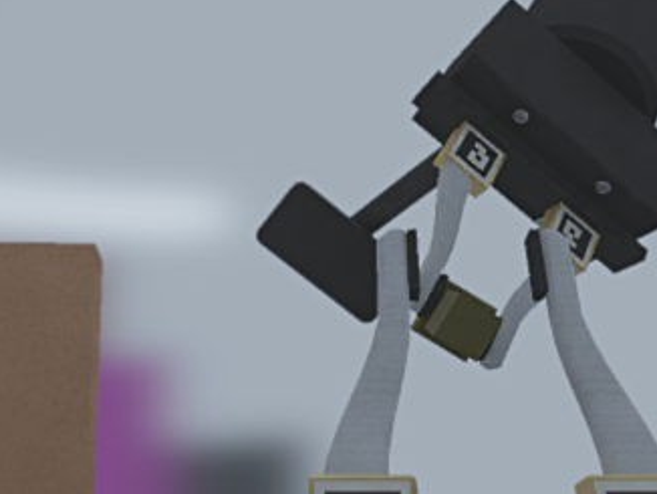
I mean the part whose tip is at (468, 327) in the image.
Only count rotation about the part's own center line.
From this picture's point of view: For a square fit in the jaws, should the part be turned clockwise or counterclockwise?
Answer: Clockwise
